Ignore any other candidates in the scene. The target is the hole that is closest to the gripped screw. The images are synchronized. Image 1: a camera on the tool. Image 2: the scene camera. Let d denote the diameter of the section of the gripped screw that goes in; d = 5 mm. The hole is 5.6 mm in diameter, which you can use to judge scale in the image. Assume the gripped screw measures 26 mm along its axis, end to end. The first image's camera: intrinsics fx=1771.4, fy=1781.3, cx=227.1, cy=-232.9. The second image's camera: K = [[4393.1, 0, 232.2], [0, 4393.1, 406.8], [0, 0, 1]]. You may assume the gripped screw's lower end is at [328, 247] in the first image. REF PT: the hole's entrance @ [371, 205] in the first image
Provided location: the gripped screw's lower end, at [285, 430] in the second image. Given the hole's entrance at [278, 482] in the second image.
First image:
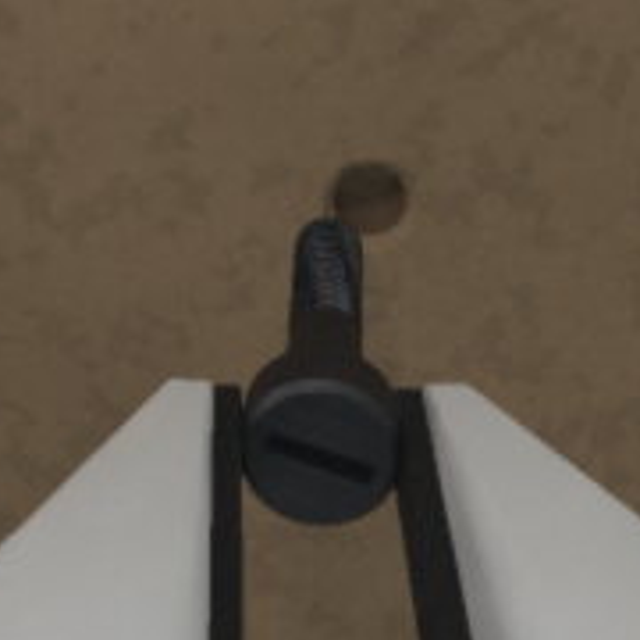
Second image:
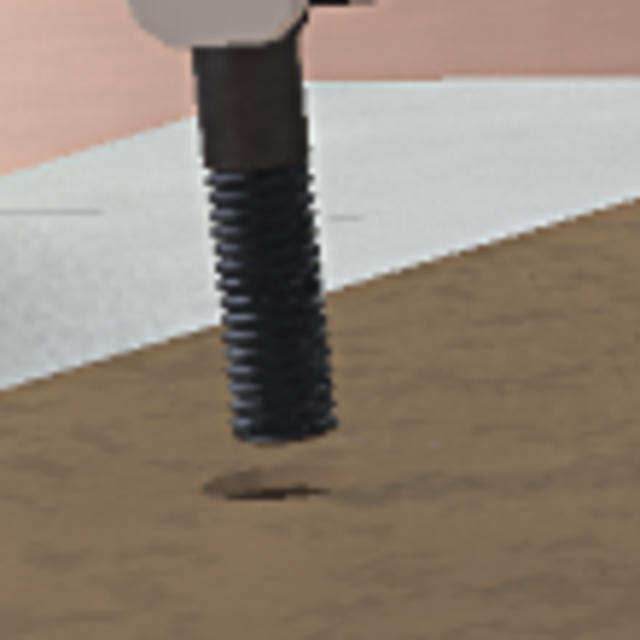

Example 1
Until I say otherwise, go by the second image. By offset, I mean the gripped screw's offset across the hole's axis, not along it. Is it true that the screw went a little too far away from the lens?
No

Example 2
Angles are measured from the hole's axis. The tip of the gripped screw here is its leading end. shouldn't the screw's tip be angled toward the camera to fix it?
yes

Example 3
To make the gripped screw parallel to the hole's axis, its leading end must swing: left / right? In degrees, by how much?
Left, 1 degree

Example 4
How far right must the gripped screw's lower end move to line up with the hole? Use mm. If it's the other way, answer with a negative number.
-0.5
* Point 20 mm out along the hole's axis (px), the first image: [395, 351]
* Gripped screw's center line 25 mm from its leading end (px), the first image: [320, 451]
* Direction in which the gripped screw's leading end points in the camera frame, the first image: [0.08, -0.21, 0.97]
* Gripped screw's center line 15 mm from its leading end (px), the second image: [251, 108]
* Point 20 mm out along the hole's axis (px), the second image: [243, 55]
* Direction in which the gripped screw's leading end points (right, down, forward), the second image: [0.10, 0.96, 0.26]
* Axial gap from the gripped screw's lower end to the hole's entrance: 3.2 mm
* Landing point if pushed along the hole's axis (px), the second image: [291, 498]
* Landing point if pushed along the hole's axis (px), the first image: [326, 226]

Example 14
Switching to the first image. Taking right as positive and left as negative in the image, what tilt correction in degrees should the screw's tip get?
-4°

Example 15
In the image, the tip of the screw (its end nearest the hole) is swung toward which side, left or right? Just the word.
right
